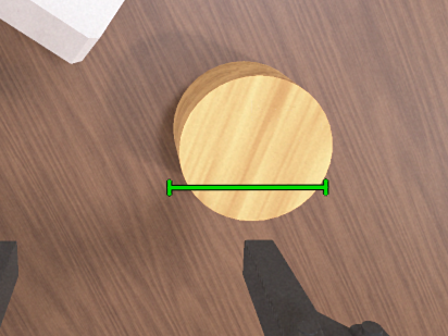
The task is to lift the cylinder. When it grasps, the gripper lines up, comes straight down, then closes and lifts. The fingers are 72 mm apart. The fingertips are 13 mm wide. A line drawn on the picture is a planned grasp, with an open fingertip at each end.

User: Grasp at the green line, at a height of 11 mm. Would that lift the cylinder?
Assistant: No
